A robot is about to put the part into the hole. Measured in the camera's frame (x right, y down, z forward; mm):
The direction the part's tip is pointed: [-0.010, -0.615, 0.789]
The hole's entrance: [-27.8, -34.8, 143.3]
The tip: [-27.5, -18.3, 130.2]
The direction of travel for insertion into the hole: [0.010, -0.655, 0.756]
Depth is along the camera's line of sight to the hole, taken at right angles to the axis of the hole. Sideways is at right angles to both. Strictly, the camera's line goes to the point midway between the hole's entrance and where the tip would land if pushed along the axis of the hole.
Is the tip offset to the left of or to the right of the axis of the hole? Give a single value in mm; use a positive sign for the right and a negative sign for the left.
2
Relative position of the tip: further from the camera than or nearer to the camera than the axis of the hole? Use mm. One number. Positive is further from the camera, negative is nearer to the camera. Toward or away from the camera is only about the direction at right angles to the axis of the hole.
3
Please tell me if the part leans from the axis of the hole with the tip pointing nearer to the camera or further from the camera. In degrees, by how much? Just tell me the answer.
3° further
